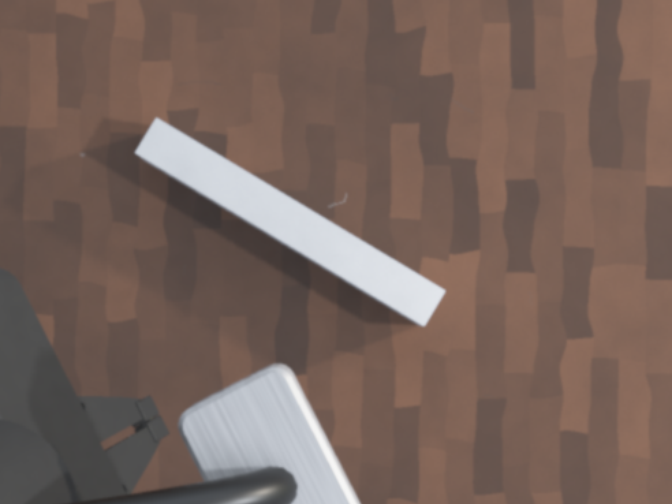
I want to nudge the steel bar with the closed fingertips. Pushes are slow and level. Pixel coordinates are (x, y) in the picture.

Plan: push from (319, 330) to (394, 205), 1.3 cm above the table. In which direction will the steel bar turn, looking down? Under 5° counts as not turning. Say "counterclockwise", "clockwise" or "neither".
counterclockwise
